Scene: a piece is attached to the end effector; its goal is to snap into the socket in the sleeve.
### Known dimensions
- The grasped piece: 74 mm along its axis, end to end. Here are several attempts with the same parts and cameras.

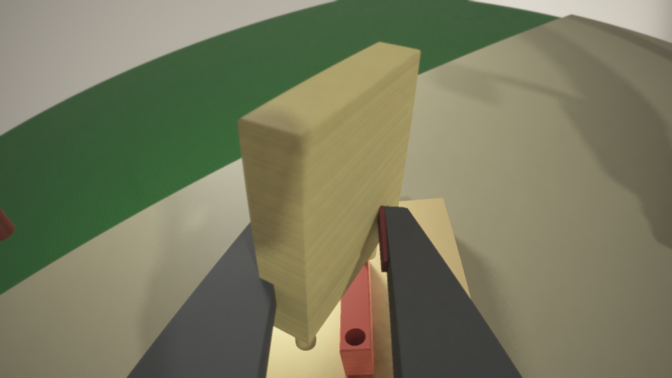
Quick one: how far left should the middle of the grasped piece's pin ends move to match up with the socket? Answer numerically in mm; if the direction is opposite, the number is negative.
-6
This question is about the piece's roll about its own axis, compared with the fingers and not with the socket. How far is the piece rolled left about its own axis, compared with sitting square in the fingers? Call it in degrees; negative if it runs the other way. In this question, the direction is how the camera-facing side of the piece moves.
27
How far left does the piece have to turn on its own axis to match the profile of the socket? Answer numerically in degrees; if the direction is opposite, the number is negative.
-27
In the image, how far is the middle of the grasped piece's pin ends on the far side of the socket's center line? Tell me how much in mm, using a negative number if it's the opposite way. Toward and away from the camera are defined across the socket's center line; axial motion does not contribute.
-5
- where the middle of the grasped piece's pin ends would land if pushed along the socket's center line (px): (340,298)
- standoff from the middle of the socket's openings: 2 mm

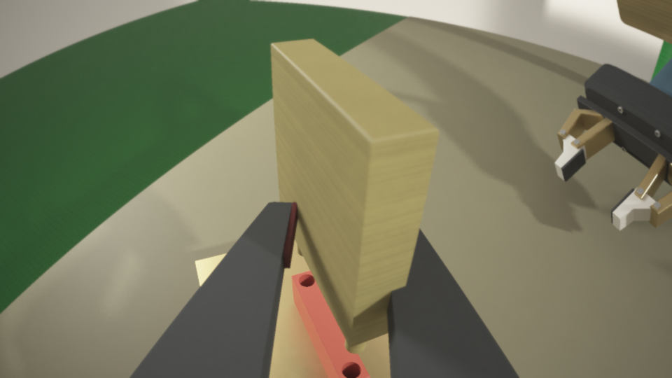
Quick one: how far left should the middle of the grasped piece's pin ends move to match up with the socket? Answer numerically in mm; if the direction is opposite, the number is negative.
0
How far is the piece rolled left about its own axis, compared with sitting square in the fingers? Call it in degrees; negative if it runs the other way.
-25
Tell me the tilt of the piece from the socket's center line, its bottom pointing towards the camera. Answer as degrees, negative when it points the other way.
1
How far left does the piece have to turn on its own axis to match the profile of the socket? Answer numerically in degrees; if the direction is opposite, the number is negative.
0
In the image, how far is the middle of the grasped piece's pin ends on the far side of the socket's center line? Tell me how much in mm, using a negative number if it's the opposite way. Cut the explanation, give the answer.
0
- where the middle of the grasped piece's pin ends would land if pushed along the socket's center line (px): (327,322)
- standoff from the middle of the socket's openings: 17 mm

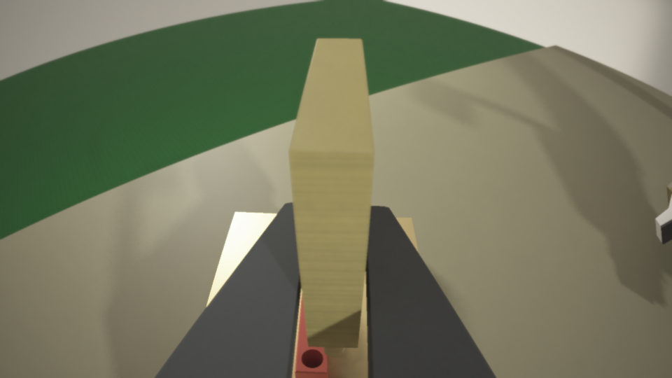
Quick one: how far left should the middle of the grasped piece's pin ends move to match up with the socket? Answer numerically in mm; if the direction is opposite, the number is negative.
7
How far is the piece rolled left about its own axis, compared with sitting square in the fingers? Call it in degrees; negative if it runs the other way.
0
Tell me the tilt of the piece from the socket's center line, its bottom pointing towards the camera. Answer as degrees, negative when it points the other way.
-2
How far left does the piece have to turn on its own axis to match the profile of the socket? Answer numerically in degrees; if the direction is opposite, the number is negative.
-1
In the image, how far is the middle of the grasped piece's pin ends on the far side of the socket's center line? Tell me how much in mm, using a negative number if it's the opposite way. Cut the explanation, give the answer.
3
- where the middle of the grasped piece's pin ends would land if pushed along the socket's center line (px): (335,295)
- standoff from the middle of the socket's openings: 1 mm

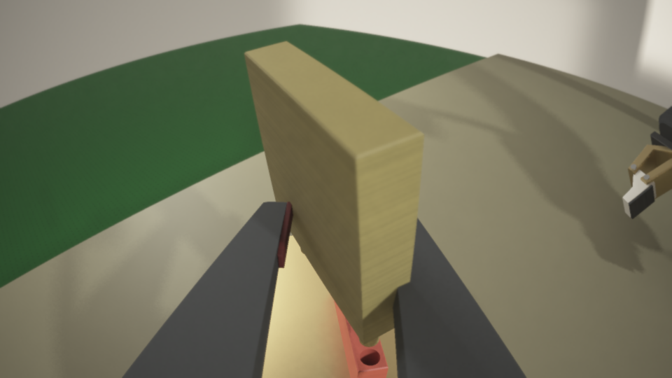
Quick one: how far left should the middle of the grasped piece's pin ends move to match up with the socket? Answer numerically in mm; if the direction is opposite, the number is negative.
-7
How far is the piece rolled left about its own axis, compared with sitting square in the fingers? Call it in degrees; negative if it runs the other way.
-30
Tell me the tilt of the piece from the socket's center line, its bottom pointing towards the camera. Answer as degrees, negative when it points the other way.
-8
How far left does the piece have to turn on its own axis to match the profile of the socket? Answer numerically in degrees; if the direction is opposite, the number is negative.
19
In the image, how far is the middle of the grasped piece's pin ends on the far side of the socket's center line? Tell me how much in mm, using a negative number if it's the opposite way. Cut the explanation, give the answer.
-1
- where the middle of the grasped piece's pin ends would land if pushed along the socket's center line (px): (335,307)
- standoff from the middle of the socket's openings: 9 mm
